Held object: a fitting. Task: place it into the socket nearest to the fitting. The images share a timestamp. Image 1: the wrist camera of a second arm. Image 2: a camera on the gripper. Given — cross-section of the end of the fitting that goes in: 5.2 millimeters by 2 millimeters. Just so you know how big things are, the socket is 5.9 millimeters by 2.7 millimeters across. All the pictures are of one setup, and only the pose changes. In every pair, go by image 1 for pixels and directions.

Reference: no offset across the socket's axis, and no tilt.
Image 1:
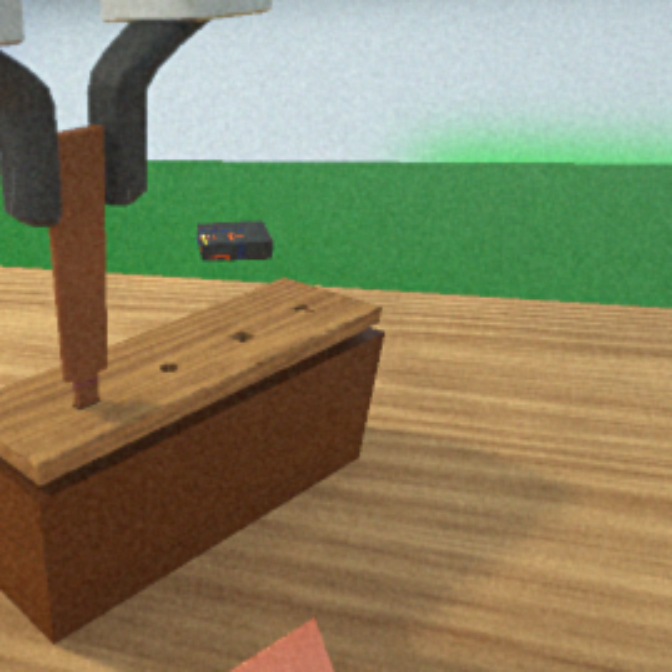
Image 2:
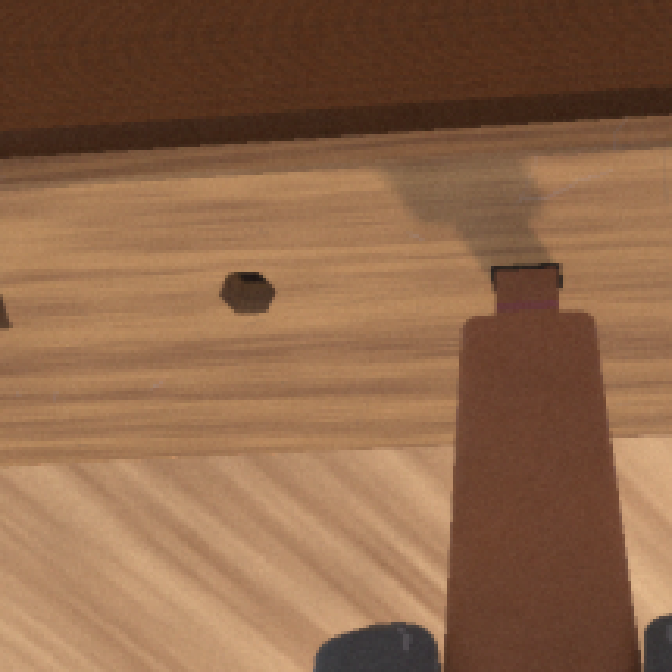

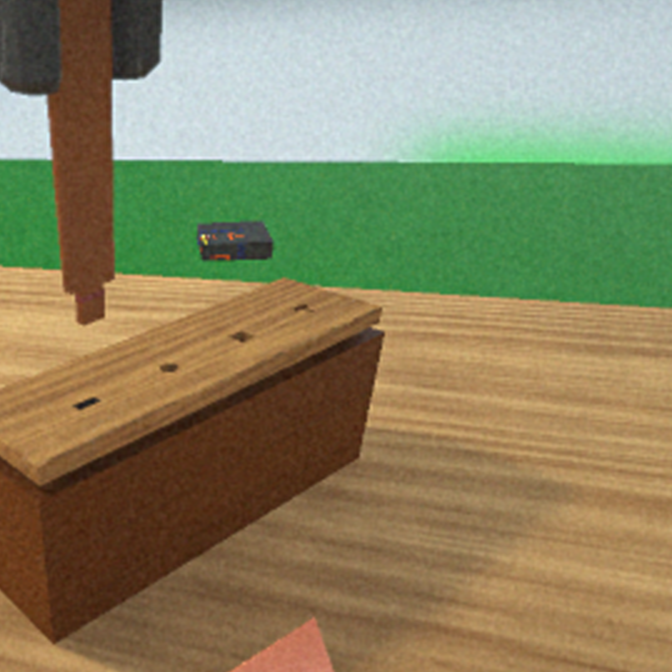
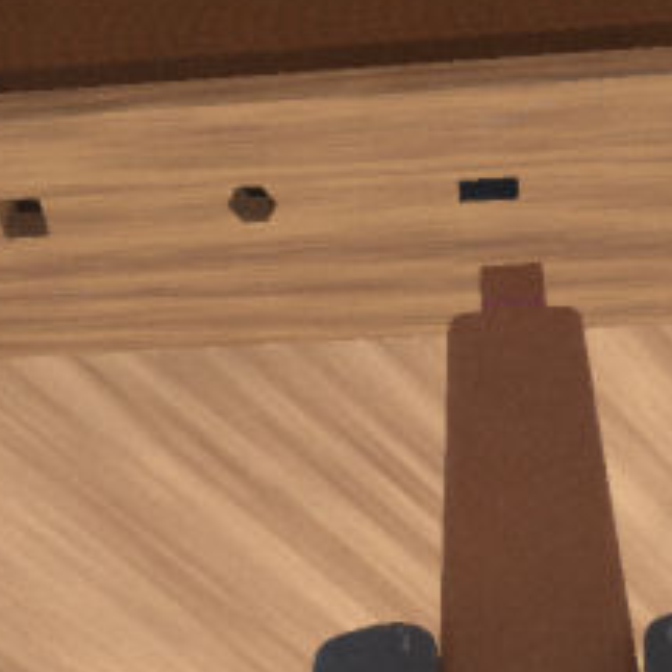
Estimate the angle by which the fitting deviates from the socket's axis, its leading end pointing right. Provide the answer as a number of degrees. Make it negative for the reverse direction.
0

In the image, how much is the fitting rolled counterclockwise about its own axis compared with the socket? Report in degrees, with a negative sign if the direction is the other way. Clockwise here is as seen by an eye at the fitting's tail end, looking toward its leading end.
0

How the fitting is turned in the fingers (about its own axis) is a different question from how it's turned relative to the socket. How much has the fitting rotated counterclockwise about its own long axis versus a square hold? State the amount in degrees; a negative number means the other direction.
0

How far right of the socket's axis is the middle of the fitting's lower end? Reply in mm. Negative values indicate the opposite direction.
+1.7
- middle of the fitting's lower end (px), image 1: [91, 320]
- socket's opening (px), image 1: [86, 403]

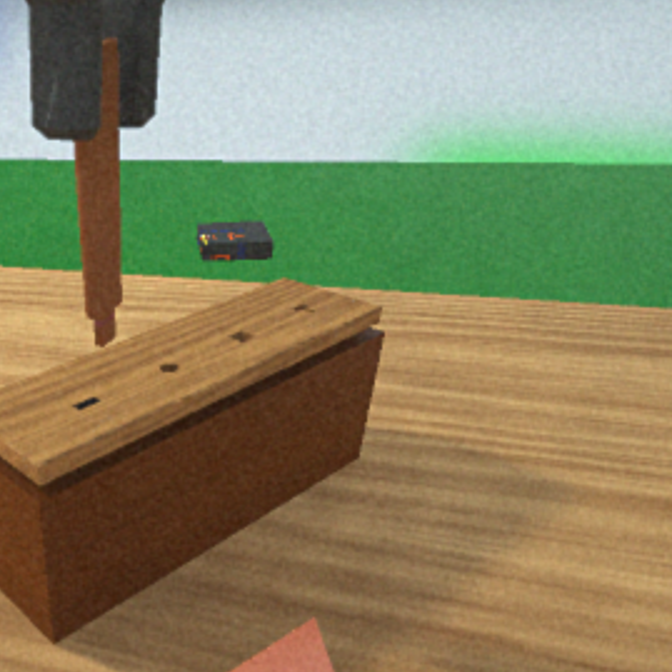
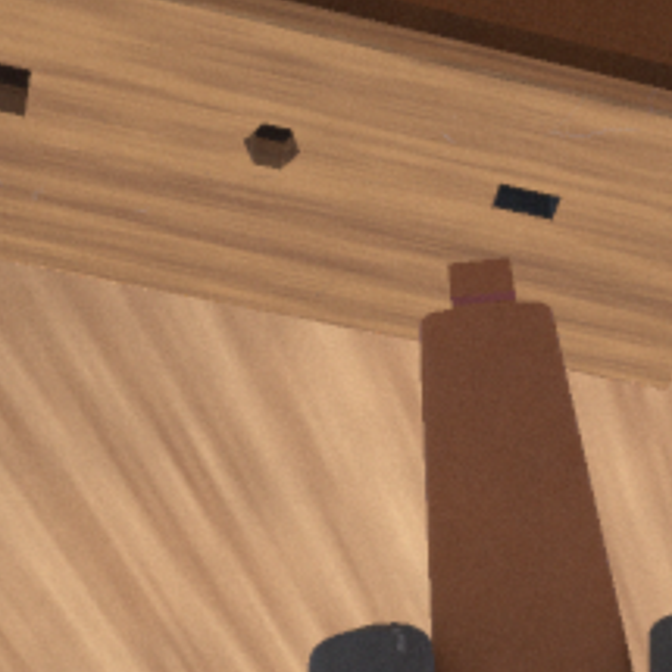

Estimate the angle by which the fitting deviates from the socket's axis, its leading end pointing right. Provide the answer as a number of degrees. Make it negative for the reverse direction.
+1

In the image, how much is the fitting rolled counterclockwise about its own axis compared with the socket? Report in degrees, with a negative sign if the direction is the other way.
+21

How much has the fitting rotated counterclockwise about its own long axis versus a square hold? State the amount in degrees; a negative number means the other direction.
0

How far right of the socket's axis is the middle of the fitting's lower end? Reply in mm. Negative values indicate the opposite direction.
+4.4
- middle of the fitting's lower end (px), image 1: [105, 341]
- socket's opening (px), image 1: [86, 403]
